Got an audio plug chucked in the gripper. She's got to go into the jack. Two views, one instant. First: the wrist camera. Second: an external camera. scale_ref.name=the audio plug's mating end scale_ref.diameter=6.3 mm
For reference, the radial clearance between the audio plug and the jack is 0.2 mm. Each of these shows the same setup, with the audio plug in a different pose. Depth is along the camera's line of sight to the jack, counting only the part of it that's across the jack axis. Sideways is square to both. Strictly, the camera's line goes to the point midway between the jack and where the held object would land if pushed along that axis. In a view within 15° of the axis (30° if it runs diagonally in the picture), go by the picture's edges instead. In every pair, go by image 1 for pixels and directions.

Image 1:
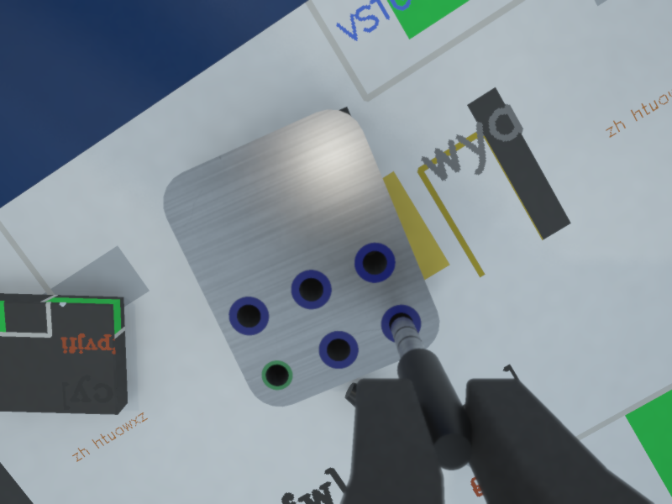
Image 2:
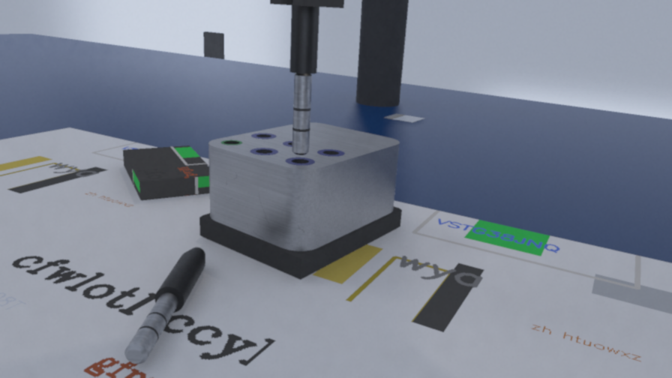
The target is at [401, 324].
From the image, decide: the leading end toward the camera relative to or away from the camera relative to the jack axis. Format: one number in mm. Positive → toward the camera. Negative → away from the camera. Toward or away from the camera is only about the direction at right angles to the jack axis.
0
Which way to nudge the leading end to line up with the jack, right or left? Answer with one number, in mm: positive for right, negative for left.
0
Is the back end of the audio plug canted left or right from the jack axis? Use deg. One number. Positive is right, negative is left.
0
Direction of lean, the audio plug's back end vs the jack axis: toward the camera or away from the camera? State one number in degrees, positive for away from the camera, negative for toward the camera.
0
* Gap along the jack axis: 3 mm

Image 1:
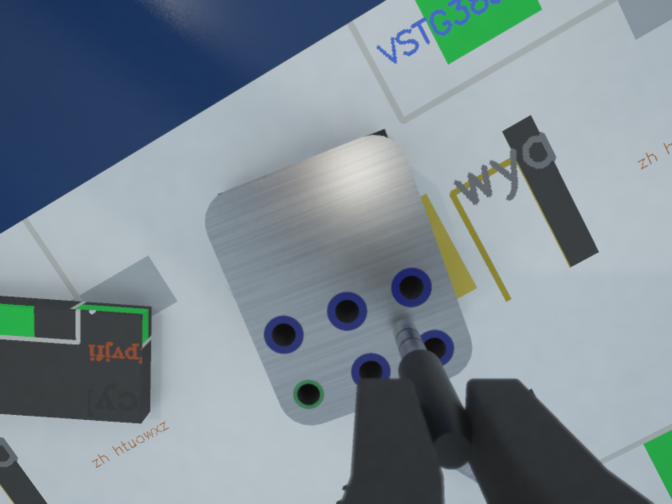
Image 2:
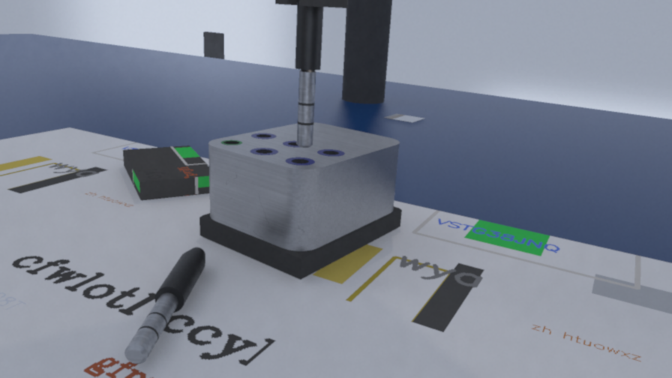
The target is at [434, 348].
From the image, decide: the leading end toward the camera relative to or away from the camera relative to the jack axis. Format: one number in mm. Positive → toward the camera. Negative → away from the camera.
10
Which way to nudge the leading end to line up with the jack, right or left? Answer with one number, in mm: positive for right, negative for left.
5
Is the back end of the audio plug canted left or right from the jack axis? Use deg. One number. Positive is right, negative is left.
0
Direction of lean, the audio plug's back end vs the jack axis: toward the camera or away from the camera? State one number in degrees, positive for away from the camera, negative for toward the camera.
0
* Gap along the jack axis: 3 mm

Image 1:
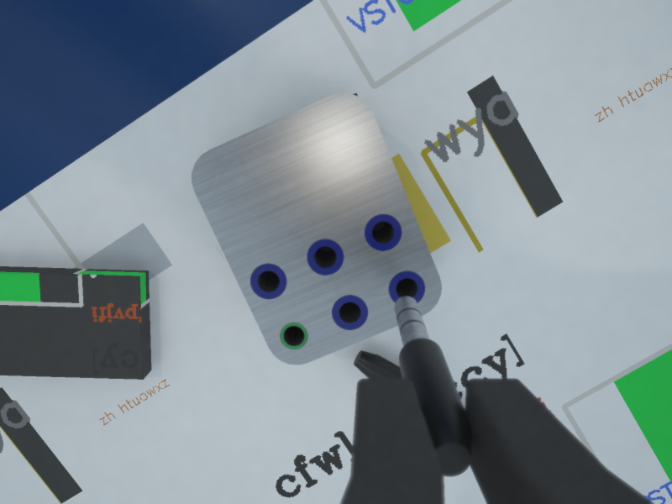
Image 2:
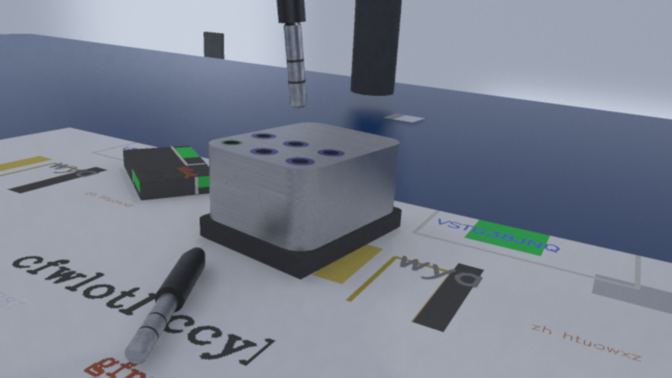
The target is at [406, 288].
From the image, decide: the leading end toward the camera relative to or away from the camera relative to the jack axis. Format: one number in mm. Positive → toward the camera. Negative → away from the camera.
1
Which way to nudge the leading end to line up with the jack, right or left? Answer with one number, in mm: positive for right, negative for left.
3
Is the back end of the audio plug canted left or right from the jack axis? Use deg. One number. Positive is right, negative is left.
-4
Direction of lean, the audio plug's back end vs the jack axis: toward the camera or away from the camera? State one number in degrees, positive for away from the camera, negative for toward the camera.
6
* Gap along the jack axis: 20 mm

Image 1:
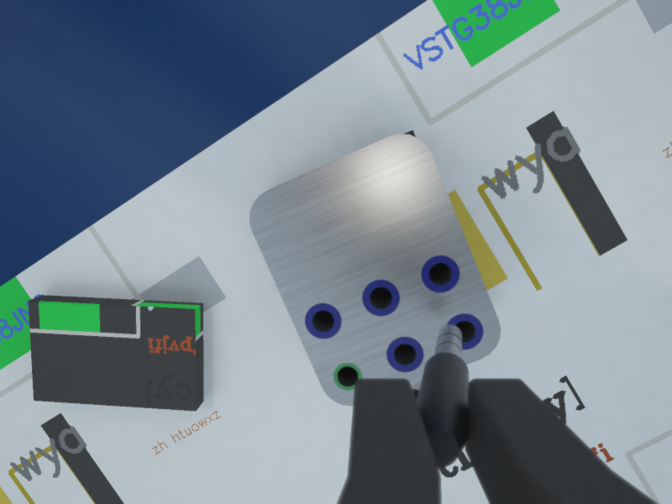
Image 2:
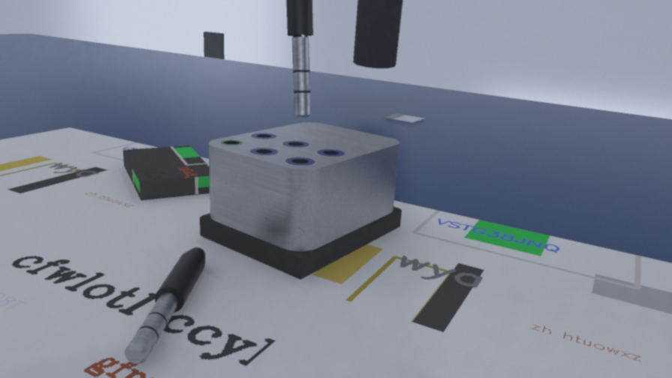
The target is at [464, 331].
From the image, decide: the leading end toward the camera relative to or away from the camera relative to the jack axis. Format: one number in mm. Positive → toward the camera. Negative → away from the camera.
6
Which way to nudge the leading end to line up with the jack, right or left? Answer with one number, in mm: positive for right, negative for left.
4
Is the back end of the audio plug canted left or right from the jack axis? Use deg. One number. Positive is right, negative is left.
-8
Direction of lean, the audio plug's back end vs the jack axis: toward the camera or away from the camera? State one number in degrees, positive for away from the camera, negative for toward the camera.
-4
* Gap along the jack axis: 15 mm

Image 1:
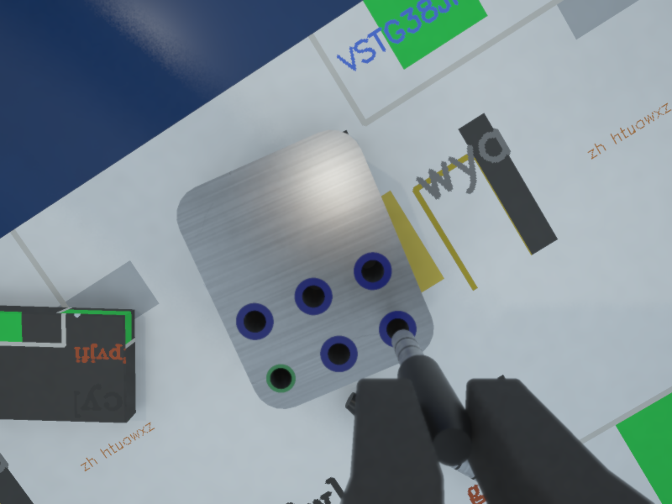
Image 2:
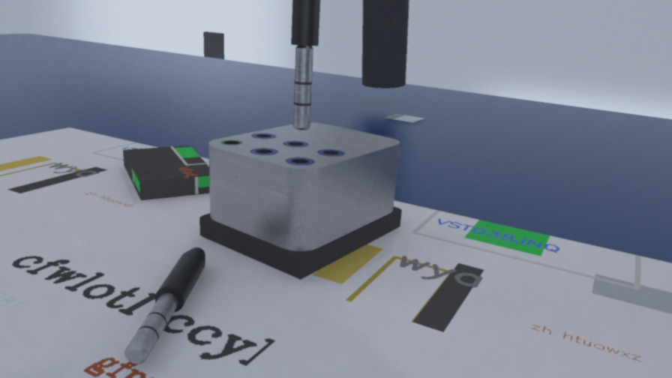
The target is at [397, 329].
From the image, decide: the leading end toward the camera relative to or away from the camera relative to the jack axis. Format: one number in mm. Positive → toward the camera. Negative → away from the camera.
0
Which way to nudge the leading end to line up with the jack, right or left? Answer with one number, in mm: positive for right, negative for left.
0
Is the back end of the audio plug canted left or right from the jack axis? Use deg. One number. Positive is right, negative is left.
0
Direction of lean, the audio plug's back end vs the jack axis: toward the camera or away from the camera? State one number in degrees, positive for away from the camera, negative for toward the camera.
0
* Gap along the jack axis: 12 mm

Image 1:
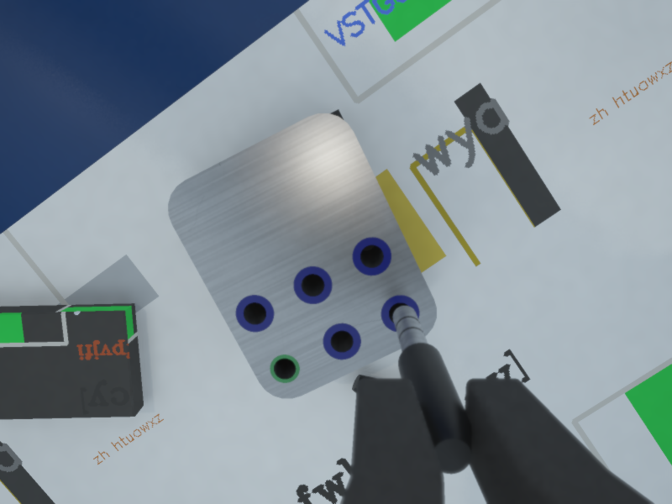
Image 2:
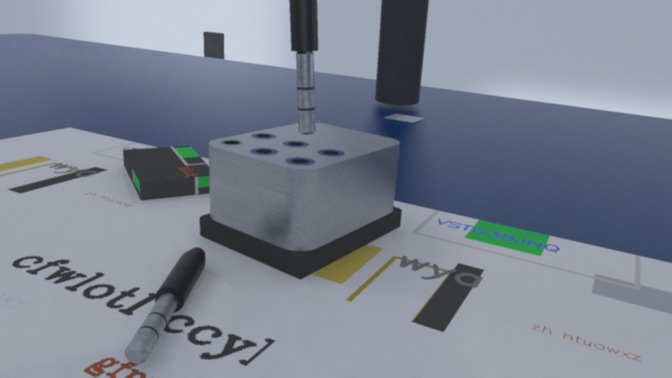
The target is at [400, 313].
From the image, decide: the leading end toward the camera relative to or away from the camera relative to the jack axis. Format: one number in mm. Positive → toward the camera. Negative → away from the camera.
2
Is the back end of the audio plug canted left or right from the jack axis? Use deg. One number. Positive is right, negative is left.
-2
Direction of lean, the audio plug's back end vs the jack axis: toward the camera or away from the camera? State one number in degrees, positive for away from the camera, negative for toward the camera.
3
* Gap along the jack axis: 11 mm
